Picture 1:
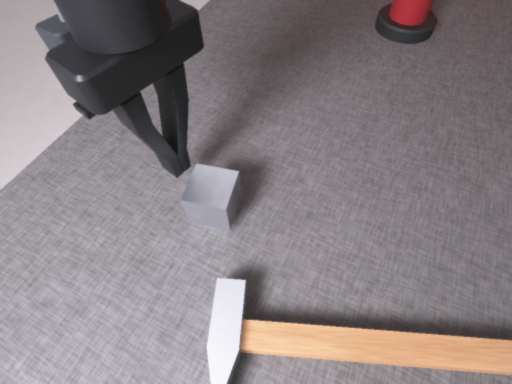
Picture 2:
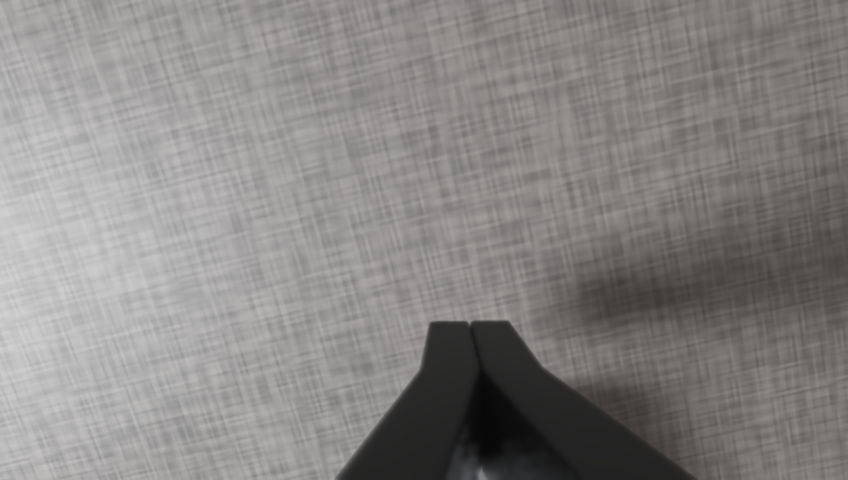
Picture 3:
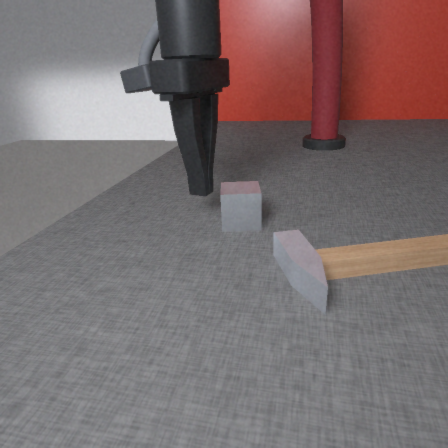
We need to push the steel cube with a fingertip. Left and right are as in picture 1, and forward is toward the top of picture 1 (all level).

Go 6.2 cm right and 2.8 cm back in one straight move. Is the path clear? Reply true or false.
false
